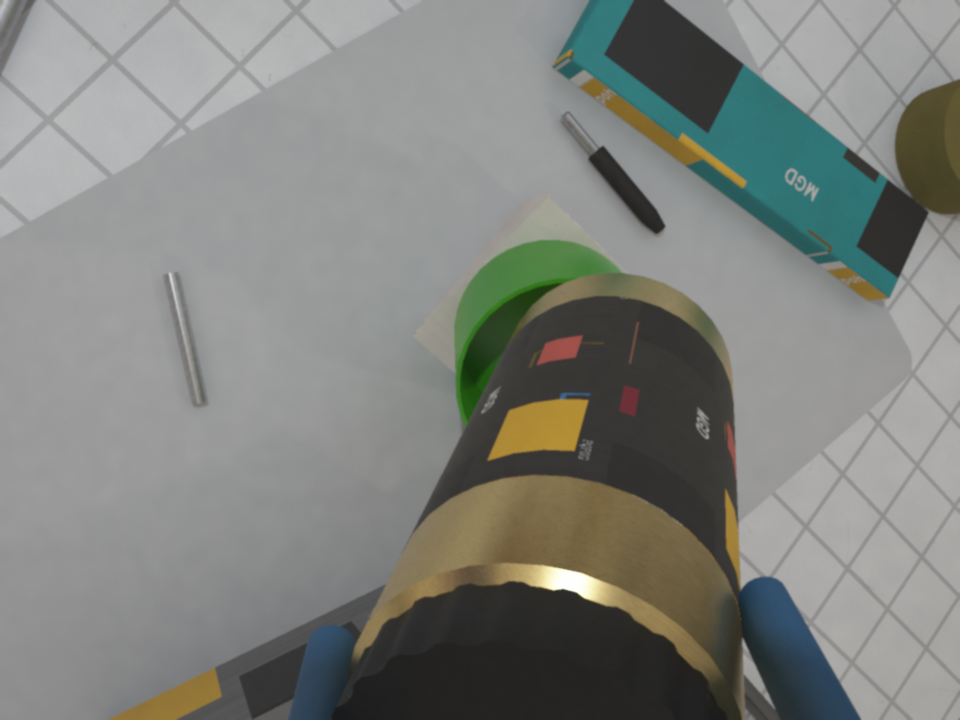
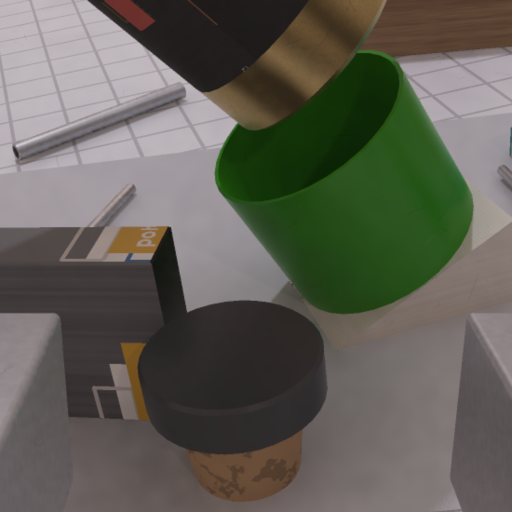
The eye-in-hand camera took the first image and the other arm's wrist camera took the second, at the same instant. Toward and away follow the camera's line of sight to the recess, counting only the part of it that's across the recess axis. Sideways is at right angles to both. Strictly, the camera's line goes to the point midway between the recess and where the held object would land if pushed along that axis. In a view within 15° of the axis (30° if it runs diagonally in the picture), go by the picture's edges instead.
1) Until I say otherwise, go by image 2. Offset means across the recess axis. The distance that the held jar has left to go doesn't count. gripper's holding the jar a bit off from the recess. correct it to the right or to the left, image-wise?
to the left
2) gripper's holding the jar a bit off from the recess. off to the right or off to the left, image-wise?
to the right
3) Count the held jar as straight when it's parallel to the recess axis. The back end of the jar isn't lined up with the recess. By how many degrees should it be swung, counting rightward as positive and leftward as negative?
+15°
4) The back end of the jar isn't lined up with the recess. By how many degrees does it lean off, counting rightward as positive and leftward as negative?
-15°
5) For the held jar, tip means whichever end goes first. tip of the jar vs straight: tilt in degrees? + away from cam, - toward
-6°
